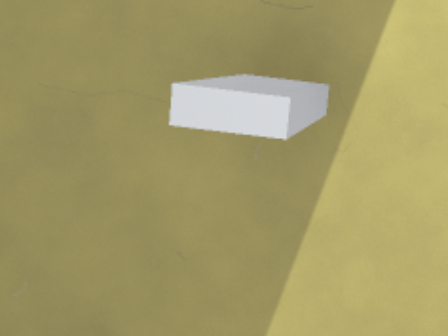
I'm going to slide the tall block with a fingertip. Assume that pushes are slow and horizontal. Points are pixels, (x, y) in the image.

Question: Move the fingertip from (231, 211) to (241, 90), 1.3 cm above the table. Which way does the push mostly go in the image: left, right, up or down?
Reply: up

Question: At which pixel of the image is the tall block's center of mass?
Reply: (262, 101)

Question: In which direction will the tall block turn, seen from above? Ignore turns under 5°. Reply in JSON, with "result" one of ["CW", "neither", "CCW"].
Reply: {"result": "CW"}
